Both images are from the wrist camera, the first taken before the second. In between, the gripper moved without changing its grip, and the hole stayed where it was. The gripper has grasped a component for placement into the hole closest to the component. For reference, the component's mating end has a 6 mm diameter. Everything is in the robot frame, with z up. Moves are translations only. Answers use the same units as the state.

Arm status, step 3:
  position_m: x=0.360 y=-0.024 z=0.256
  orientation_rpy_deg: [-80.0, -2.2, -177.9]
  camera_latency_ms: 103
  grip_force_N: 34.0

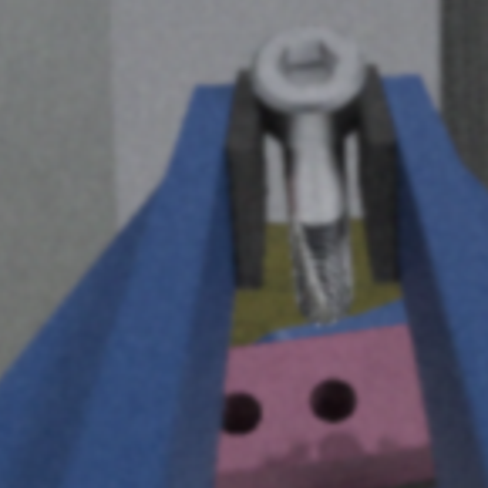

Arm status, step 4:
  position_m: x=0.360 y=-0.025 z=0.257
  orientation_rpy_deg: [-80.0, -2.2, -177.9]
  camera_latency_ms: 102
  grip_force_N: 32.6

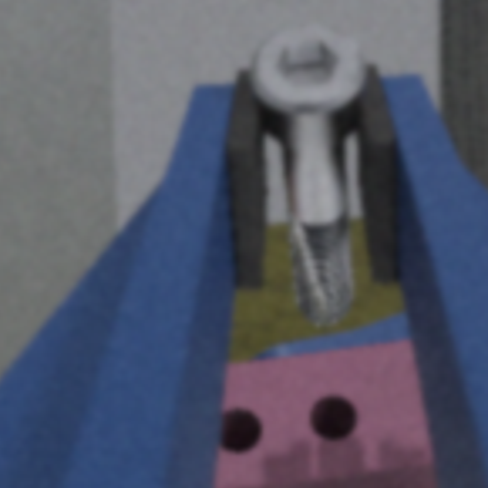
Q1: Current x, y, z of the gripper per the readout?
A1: x=0.360 y=-0.025 z=0.257
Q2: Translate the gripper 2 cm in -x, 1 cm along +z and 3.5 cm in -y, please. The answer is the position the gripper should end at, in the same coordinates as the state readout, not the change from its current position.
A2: x=0.340 y=-0.060 z=0.267
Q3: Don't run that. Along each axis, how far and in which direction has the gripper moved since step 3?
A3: x=0.000 y=-0.001 z=0.001
